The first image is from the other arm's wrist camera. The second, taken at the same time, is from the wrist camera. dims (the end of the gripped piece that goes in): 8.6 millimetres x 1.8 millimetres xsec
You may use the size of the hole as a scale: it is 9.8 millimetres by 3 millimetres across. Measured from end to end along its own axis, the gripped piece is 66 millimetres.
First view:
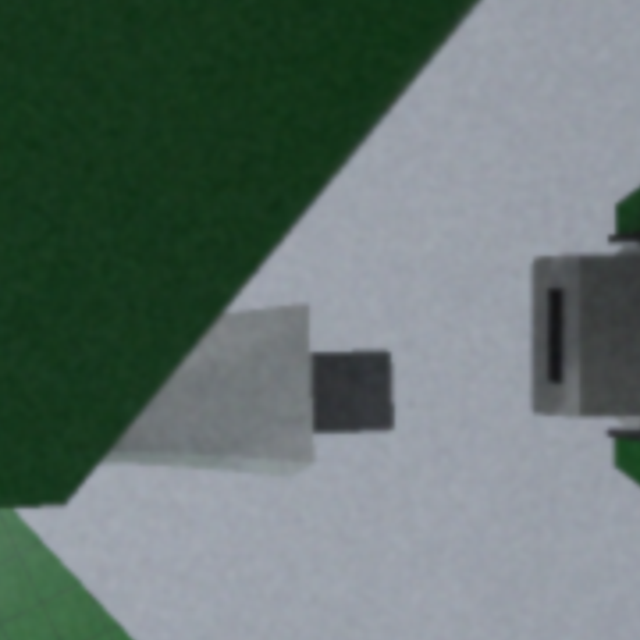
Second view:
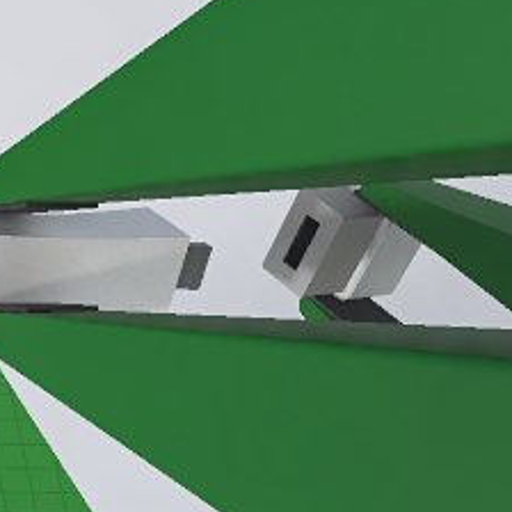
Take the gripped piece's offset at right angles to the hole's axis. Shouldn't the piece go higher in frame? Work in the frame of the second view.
Yes
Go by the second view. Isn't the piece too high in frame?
No
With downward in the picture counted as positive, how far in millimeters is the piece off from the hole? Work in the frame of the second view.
+3 mm
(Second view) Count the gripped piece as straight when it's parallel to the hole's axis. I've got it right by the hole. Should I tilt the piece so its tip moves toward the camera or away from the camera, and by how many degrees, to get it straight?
Tip away from the camera, 8.9°
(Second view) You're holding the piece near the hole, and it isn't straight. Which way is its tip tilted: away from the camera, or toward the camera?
toward
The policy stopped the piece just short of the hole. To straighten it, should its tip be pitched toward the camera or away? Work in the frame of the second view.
Its tip should be pitched away from the camera.
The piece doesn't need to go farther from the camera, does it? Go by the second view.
No, it doesn't.
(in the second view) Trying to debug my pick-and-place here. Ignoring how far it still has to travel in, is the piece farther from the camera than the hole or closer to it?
Farther
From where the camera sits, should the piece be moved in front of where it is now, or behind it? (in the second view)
in front
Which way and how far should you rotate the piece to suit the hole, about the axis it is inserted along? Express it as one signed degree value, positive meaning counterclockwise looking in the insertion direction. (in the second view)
-10.3°
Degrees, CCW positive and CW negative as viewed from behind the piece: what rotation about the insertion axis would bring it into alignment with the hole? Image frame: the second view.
-10.3°
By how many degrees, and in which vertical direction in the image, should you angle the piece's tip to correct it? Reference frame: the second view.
6.4° up
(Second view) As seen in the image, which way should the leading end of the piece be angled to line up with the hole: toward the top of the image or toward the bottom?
top
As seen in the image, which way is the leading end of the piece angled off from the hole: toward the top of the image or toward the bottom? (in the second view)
bottom
